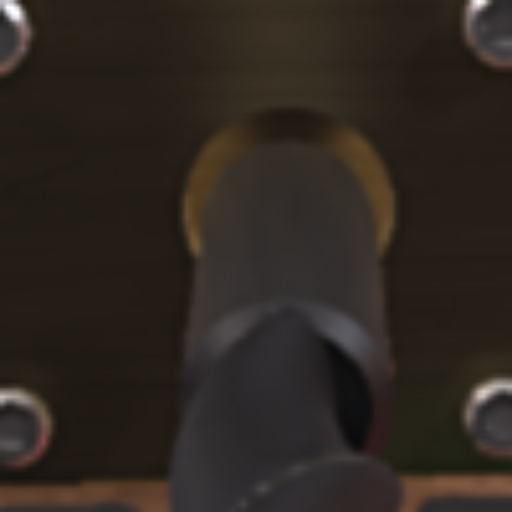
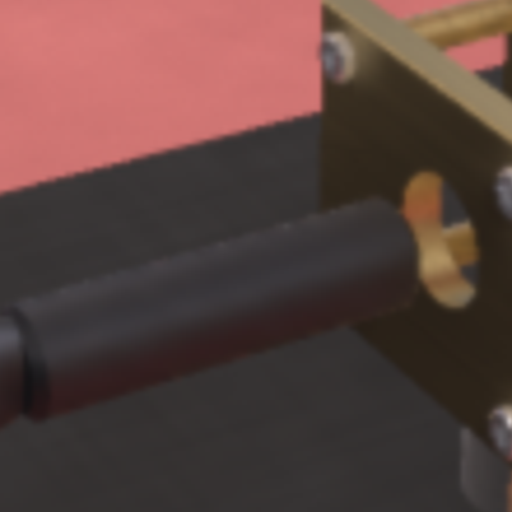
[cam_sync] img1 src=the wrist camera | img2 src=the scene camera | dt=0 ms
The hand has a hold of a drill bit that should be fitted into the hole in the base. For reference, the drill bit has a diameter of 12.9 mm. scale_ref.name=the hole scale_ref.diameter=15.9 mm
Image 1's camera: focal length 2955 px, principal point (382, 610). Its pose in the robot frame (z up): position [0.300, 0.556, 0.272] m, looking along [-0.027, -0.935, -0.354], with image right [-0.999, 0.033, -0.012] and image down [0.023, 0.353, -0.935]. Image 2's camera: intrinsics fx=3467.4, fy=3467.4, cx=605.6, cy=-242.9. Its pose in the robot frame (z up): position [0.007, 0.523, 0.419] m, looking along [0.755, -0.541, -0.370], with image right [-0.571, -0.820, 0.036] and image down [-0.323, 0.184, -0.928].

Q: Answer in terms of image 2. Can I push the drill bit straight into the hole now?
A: Yes. It's lined up and straight, so push it straight in.
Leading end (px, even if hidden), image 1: (288, 223)
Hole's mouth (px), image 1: (288, 210)
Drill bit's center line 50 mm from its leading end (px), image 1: (287, 420)
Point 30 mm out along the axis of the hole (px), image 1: (290, 312)
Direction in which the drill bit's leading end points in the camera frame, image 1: [-0.03, -0.35, 0.93]
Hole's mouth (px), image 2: (440, 239)
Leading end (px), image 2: (398, 250)
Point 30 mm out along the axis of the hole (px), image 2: (209, 310)
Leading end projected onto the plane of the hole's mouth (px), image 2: (440, 237)
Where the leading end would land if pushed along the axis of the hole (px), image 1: (288, 206)
